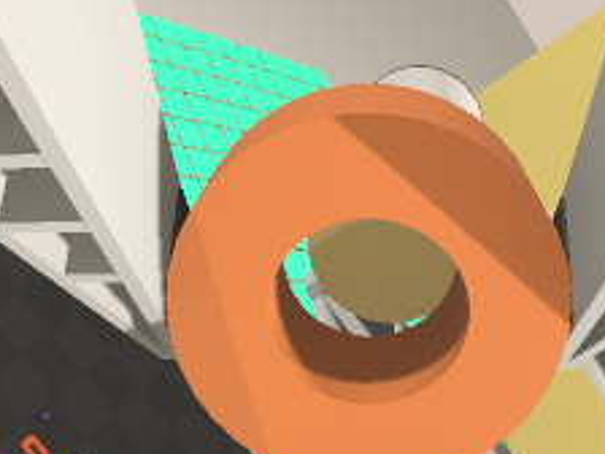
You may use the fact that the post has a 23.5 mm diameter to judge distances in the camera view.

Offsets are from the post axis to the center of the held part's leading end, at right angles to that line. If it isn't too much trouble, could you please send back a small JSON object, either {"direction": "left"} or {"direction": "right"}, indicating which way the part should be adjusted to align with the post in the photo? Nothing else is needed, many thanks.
{"direction": "right"}

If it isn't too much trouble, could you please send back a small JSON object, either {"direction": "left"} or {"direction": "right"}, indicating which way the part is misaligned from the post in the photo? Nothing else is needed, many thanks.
{"direction": "left"}

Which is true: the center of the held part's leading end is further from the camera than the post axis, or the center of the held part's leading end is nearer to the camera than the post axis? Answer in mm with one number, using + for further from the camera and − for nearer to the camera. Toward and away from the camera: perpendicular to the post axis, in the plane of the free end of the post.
+0.6

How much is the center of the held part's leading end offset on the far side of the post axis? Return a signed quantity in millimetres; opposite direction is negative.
+0.6

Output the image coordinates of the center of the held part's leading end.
(370, 257)

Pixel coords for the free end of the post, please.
(389, 246)

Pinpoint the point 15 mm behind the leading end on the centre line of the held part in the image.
(368, 299)

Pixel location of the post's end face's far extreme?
(368, 319)

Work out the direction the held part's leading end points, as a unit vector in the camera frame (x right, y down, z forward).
[0.02, -0.48, 0.88]

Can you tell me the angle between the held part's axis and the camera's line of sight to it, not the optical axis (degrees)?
20°
